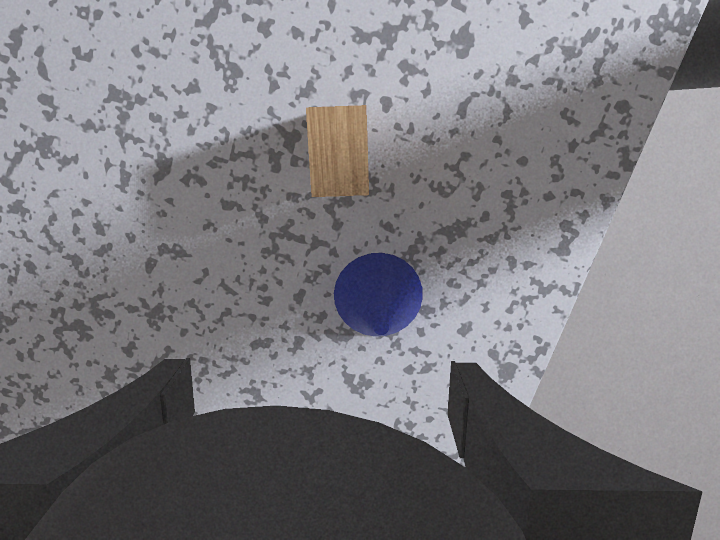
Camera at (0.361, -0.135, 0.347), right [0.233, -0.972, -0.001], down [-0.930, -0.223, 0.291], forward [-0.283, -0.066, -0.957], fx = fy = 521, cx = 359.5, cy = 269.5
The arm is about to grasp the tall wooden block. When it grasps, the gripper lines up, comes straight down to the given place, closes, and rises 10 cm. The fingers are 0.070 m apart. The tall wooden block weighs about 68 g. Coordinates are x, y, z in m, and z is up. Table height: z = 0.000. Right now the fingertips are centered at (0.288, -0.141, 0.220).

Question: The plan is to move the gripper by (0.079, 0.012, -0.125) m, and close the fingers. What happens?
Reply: It's held firmly, and lifts cleanly.
